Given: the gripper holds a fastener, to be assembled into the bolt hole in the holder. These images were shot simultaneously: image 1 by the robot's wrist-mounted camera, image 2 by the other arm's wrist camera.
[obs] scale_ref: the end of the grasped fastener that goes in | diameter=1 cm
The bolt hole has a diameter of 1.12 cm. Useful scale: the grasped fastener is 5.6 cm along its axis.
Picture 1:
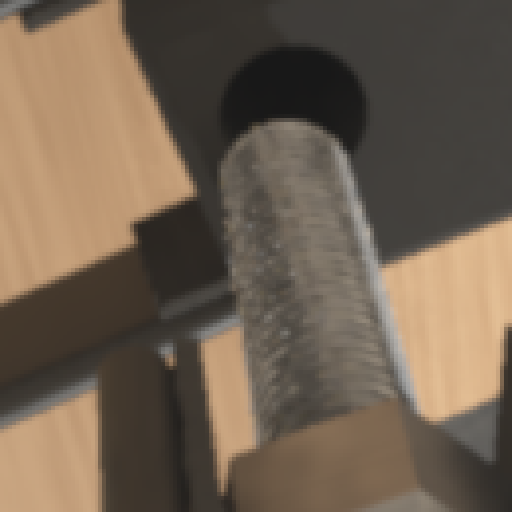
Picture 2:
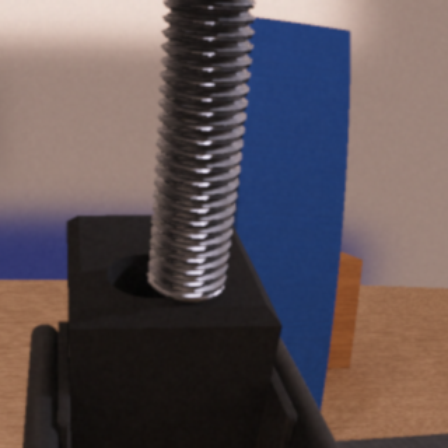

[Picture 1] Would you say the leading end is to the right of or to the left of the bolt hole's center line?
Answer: left

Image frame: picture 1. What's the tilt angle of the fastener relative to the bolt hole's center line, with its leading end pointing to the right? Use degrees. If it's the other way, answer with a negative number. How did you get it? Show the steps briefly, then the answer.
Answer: Leading end at (284, 179)
30 mm back along its center line: (329, 385)
If it were straight, that would be at (337, 378)
The difference has a component of 9.3 px to the left
At about 16.52 px/mm, that's 9.3 / 16.52 = 0.6 mm
Its rear end leans asin(0.6 / 30) = 1° that way, so its leading end points to the right
Answer: 1

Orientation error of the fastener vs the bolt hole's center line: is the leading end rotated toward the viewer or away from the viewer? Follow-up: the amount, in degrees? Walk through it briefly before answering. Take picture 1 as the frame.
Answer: Leading end at (284, 179)
30 mm back along its center line: (329, 385)
If it were straight, that would be at (337, 378)
The difference has a component of 4.1 px away from the viewer
At about 14.22 px/mm, that's 4.1 / 14.22 = 0.3 mm
Its rear end leans asin(0.3 / 30) = 1° that way, so its leading end points toward the viewer
Answer: toward, 1°

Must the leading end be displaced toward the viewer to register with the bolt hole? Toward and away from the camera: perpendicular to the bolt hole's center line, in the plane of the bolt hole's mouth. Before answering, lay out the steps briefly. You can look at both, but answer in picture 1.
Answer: Picture 1: leading end at (284, 179), bolt hole at (293, 115)
Picture 2: leading end at (186, 281), bolt hole at (149, 275)
Let g be the gap along the axis, d the offset away from picture 1's camera, and s the offset to the right in picture 1
s ≈ -1.9 mm
In picture 1 it looks 4.3 mm out along the axis: 0.39 g + 0.92 d + 0.02 s = 4.3
In picture 2 it looks -0.5 mm out along the axis: 0.86 g + 0.02 d + 0.5 s = -0.5
Solving: g = 0.4 mm, d = 4.5 mm
Answer: yes
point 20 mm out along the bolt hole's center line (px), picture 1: (328, 231)
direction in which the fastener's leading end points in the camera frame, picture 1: [0.00, -0.52, 0.86]
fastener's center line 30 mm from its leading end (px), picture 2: (207, 42)
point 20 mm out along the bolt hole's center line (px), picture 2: (157, 124)
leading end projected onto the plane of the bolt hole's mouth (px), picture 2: (186, 284)
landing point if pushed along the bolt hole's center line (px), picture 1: (284, 176)

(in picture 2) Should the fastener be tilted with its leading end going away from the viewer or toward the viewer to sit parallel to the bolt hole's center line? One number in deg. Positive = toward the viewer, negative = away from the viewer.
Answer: 1
